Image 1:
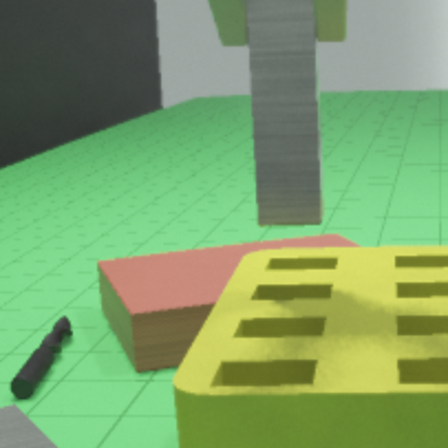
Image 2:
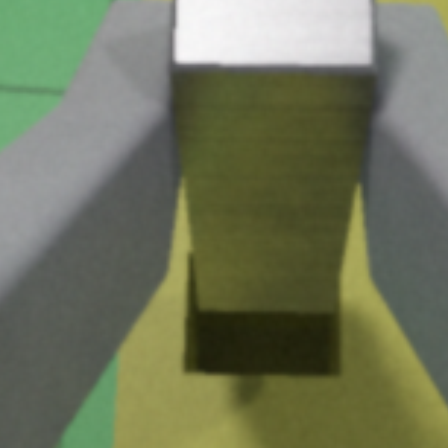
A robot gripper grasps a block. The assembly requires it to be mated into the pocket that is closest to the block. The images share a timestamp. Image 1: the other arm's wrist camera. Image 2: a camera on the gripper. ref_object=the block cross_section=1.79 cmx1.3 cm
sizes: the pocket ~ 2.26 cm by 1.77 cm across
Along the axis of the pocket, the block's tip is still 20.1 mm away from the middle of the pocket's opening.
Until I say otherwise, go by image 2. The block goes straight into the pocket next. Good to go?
Not yet. Move the block 1.9 mm down in the image. Then guide it straight in.
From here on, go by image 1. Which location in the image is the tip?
(291, 222)
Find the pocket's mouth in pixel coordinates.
(292, 291)
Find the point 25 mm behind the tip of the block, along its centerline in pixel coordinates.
(287, 135)
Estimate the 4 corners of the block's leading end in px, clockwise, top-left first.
(265, 219), (322, 217), (319, 225), (260, 226)
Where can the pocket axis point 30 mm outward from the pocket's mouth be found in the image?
(287, 189)
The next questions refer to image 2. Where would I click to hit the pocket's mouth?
(263, 313)
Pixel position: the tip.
(267, 264)
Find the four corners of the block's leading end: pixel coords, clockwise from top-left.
(207, 220), (329, 223), (329, 308), (204, 306)
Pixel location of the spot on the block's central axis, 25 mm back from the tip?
(269, 210)
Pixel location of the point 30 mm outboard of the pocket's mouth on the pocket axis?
(263, 258)
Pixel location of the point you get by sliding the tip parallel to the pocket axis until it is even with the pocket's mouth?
(267, 300)
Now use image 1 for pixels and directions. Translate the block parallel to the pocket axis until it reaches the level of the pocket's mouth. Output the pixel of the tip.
(294, 290)
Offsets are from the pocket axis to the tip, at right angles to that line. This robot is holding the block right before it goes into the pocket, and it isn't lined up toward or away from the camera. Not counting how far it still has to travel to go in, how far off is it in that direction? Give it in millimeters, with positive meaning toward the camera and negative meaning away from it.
-1.8 mm
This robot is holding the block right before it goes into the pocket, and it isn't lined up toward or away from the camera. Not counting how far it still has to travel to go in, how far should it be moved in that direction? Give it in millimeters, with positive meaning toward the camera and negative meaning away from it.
+1.8 mm
